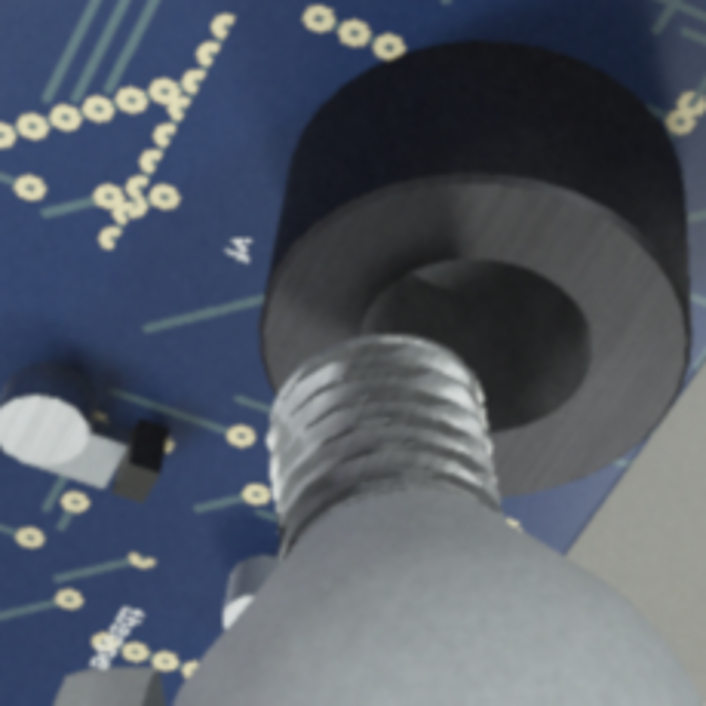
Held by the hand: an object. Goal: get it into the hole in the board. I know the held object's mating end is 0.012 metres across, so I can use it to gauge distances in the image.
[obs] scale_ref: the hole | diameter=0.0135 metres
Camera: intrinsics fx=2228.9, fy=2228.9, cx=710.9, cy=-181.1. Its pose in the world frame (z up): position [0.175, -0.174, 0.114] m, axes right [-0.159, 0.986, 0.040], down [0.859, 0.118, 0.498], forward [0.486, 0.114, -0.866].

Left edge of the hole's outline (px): (359, 339)
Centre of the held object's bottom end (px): (374, 408)
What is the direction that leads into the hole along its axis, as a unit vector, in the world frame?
[0.00, 0.00, -1.00]
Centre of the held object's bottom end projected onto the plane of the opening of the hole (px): (382, 349)
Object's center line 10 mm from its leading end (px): (394, 545)
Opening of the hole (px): (476, 348)
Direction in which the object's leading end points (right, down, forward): [-0.23, -0.49, 0.84]
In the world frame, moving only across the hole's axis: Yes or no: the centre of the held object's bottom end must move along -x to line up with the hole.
Yes
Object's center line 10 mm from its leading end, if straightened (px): (357, 548)
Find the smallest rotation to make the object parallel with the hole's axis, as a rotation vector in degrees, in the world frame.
[11, 1, 0]
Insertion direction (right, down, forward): [-0.04, -0.50, 0.87]
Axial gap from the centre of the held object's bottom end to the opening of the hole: 5 mm
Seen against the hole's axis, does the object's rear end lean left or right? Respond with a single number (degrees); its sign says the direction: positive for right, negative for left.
+11
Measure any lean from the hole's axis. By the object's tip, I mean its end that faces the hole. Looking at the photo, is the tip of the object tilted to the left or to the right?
To the left.
